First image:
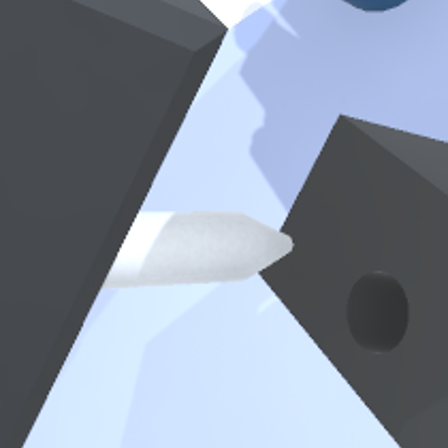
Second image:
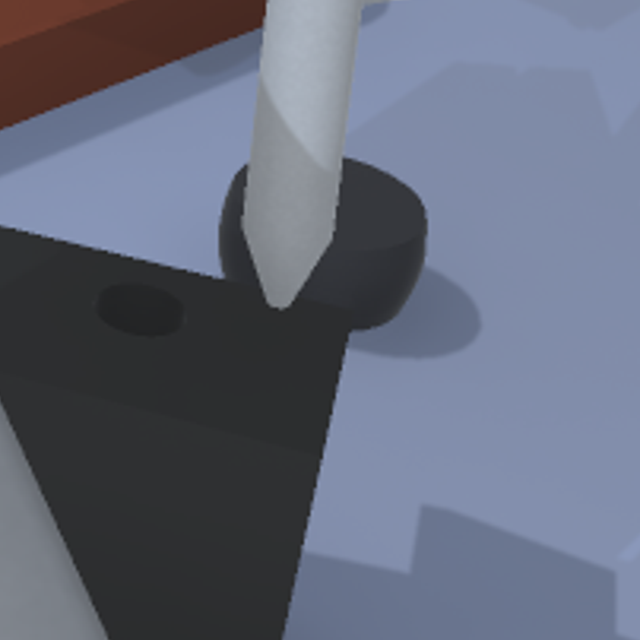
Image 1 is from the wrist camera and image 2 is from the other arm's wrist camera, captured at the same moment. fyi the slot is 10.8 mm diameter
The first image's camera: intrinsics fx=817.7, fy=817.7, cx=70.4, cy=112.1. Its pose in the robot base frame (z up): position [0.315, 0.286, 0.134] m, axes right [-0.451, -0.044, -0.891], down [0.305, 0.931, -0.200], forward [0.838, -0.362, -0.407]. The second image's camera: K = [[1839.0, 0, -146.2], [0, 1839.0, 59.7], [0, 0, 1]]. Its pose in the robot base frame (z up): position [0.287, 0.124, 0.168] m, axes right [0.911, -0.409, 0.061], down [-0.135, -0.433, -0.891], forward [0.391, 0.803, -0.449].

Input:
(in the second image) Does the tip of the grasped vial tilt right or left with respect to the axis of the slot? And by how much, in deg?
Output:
right, 4°
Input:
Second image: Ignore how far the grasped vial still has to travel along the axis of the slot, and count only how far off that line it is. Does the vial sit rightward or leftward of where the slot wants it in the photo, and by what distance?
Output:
Rightward, 15.1 mm
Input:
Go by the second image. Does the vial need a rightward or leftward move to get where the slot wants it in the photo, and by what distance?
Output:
Leftward, 15.1 mm
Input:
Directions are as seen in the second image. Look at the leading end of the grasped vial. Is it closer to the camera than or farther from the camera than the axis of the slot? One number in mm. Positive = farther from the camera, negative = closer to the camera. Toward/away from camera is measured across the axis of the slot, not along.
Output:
-1.0
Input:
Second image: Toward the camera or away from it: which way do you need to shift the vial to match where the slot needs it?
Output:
Away
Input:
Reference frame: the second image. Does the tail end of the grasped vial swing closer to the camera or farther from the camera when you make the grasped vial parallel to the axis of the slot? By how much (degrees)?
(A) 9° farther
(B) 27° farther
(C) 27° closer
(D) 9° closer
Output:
D
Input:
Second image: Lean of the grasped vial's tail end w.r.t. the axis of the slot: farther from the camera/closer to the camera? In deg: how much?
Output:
farther, 9°
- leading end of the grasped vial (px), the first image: (287, 244)
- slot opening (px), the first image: (376, 311)
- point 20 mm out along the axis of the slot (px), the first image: (257, 295)
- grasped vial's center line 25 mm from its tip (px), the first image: (139, 249)
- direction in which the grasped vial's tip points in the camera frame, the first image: [0.91, 0.04, 0.42]
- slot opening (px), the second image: (140, 309)
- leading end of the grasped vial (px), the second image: (278, 303)
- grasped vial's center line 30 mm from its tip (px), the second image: (308, 49)
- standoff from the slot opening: 5.1 mm
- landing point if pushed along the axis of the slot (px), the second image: (271, 340)
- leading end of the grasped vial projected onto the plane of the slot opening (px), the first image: (313, 248)
